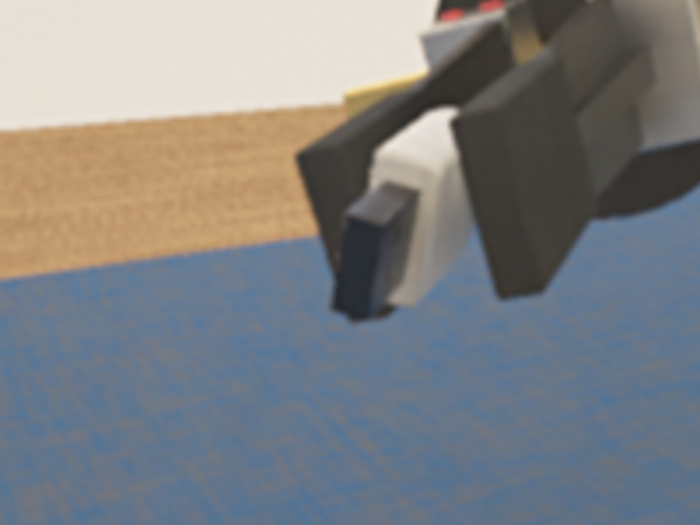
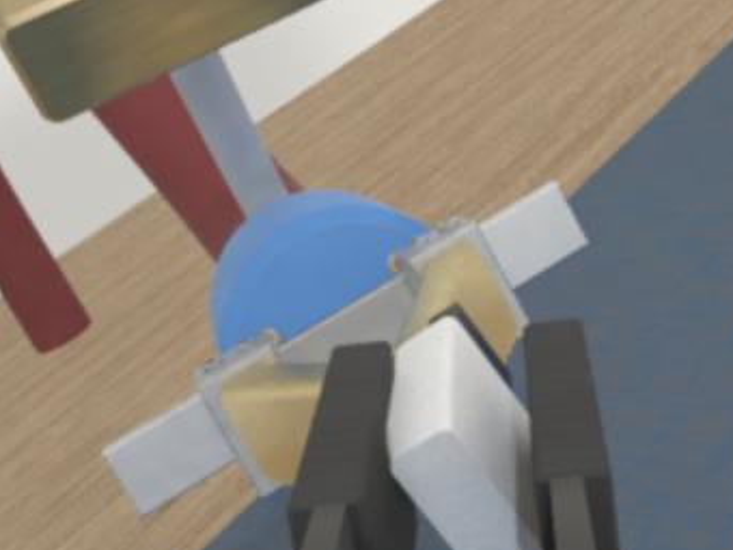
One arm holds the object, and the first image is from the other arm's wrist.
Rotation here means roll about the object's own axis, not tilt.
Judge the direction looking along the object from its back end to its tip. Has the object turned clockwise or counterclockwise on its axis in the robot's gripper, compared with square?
counterclockwise
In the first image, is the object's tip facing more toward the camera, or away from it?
toward
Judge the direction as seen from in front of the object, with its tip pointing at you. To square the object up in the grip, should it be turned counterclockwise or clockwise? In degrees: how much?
28 degrees counterclockwise
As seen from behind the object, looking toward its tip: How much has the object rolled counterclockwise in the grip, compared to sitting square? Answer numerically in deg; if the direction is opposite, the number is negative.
28
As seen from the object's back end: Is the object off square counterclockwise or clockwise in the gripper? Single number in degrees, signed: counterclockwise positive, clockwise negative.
28
